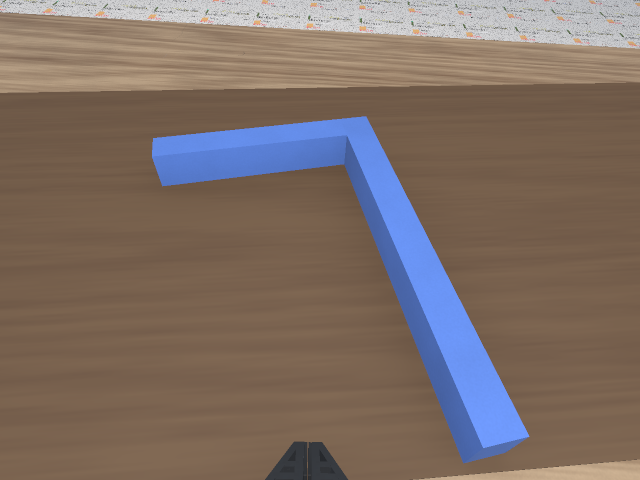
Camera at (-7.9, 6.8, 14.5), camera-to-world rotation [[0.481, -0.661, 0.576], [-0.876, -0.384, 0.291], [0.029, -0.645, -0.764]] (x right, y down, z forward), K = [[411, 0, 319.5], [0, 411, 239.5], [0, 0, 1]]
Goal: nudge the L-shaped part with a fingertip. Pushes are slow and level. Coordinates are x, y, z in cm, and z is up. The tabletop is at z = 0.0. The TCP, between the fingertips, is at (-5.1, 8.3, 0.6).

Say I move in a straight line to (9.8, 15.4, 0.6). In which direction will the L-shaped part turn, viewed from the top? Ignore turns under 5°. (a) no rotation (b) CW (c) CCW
a
